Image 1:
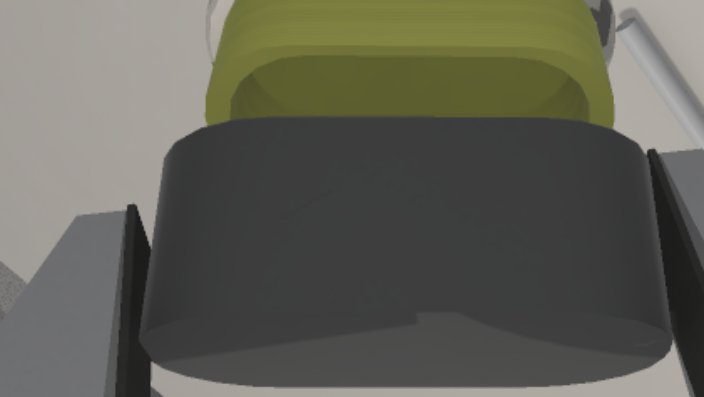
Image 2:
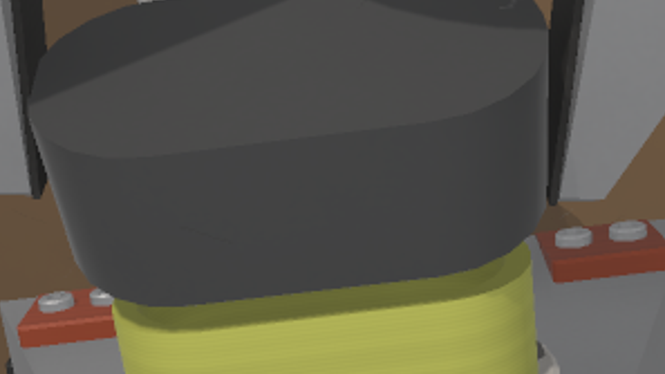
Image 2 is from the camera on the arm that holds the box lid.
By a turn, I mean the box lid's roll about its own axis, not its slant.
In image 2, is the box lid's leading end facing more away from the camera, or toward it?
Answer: Away
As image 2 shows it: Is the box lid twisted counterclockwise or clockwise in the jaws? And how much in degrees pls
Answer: Counterclockwise, 2°
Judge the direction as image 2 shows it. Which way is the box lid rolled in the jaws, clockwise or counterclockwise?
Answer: Counterclockwise
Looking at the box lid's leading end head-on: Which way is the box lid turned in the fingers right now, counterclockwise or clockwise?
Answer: Clockwise
